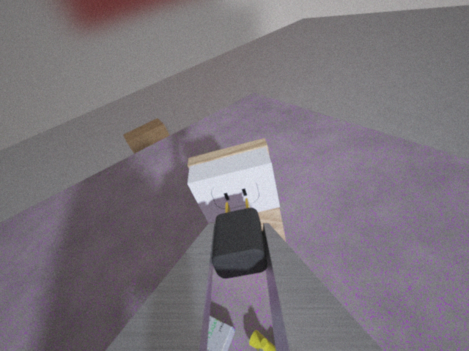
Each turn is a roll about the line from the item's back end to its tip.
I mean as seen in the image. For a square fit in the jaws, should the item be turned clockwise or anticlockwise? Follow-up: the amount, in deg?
16° clockwise
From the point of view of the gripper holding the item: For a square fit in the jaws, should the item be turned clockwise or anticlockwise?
Clockwise
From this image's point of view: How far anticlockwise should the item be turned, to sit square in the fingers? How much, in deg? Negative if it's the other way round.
-16
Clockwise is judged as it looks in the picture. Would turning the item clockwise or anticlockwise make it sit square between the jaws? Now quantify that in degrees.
16° clockwise
